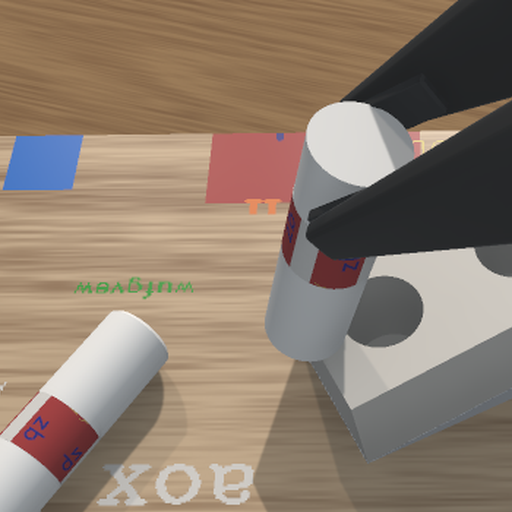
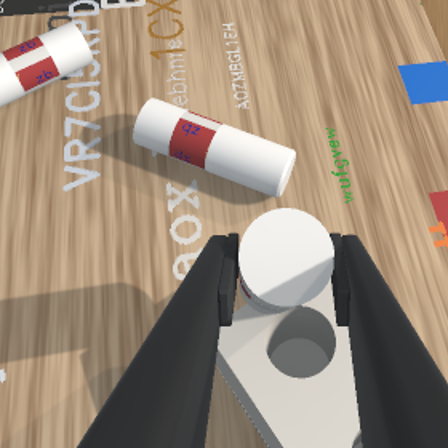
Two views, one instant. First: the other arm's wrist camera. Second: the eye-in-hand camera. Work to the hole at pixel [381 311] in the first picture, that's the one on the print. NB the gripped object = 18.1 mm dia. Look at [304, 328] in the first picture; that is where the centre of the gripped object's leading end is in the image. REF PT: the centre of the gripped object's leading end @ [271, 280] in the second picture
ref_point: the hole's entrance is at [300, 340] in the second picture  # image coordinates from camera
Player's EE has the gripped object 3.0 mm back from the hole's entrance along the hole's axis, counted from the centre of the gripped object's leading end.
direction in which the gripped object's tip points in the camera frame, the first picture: [-0.21, 0.42, 0.88]
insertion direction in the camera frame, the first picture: [0.14, 0.41, 0.90]
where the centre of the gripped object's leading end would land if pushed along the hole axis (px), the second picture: [271, 284]
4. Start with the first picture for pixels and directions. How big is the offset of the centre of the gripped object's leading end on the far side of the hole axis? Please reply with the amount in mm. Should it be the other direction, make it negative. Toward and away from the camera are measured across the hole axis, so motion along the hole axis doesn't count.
-0.9
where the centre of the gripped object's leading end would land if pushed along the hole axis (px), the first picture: [307, 335]
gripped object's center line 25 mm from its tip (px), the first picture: [325, 259]
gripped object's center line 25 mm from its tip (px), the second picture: [276, 271]
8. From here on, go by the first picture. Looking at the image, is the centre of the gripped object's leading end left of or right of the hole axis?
left
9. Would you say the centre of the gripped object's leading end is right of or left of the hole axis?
left
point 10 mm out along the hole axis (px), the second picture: [301, 326]
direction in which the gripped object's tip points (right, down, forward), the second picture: [-0.07, 0.35, 0.93]
